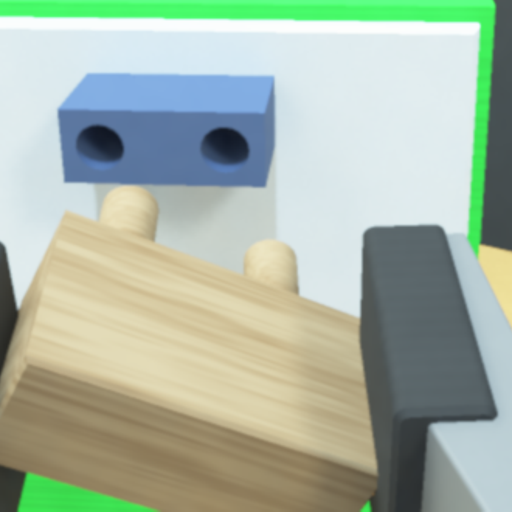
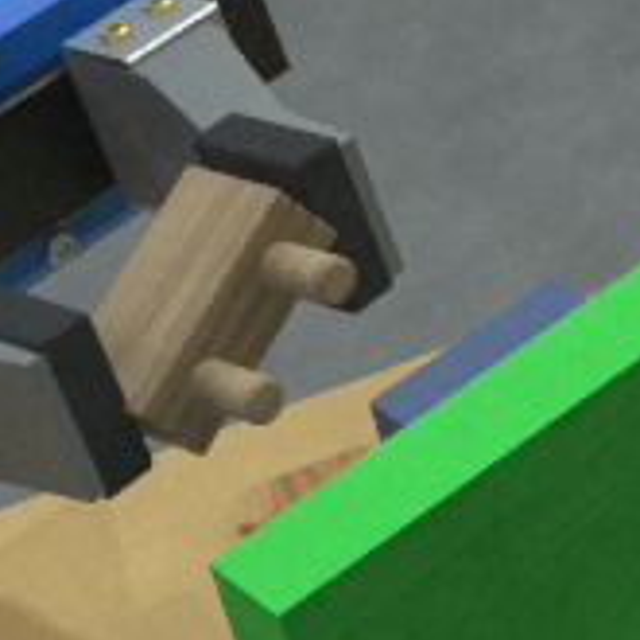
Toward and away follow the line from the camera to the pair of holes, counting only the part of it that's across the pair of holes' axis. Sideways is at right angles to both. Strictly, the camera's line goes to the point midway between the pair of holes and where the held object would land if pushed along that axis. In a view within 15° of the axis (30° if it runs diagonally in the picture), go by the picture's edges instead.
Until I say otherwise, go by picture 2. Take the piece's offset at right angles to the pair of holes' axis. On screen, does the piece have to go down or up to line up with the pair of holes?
Up
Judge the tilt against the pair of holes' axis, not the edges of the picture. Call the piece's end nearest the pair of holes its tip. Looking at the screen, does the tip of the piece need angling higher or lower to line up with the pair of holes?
Lower
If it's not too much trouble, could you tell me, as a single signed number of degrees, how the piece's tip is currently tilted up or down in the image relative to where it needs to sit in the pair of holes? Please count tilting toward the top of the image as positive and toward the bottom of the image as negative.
+10.0°
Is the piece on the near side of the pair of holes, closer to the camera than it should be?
Yes
